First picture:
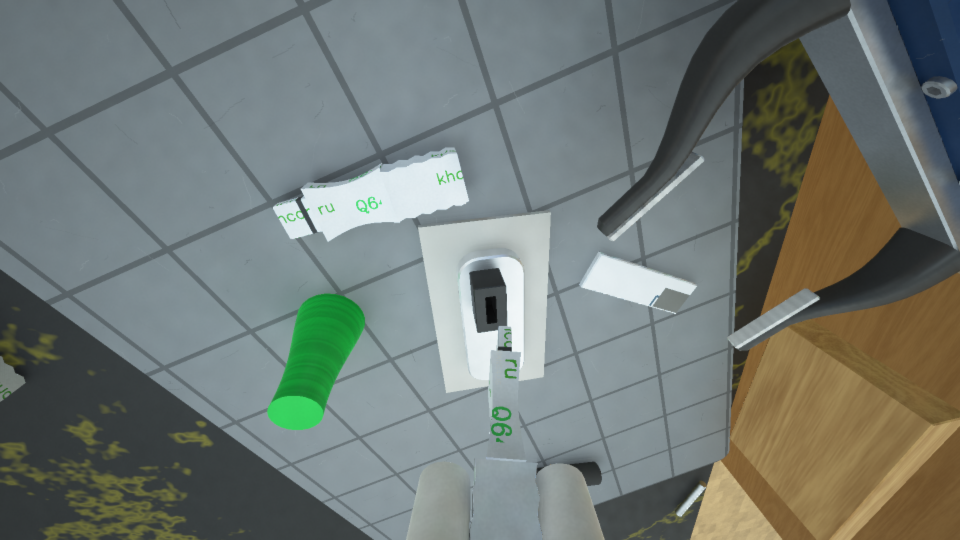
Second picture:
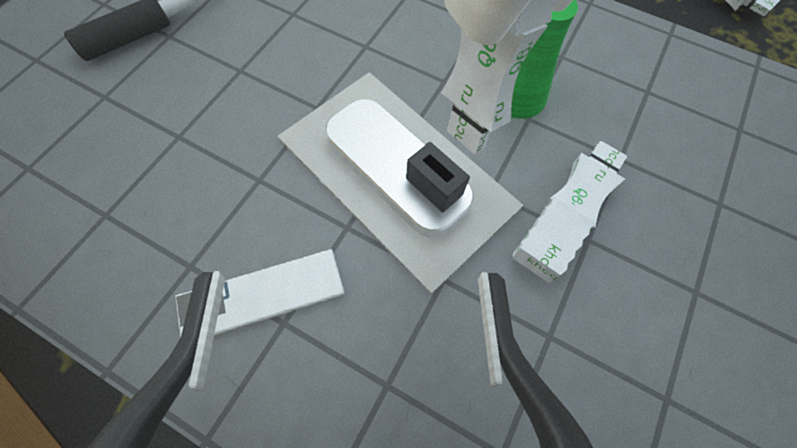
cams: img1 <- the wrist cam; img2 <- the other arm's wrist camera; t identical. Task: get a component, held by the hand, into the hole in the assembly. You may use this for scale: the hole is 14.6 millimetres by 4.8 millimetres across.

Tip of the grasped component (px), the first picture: x=503, y=339
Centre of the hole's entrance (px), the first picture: x=491, y=310
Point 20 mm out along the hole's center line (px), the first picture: x=500, y=341
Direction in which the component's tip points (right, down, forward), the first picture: [0.06, -0.61, 0.79]
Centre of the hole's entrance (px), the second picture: x=438, y=168
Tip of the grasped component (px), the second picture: x=465, y=140
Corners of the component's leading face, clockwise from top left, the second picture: x=447, y=131, x=455, y=127, x=483, y=149, x=474, y=154
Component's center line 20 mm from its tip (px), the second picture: x=479, y=90
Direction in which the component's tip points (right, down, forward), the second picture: [-0.09, 0.59, 0.80]
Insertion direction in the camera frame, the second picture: [-0.02, 0.39, 0.92]
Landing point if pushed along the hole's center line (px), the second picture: x=453, y=180
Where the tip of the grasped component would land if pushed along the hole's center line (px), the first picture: x=489, y=294

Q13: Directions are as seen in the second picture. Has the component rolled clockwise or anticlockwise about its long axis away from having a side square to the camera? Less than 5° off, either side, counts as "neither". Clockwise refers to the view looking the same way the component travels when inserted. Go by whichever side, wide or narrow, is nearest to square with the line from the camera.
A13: Clockwise

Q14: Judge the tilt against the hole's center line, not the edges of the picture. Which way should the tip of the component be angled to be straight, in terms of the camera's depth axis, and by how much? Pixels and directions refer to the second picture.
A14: Away from the camera, 14°

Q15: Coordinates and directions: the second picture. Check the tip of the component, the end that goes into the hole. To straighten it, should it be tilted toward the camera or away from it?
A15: Away from it

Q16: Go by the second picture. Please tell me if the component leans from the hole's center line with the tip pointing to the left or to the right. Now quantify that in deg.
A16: 0°

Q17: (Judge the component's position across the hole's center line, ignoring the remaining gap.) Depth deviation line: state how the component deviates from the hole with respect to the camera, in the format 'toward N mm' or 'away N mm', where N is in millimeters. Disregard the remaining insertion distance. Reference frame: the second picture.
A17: toward 4.1 mm

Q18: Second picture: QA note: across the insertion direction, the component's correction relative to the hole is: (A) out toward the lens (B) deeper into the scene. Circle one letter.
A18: B
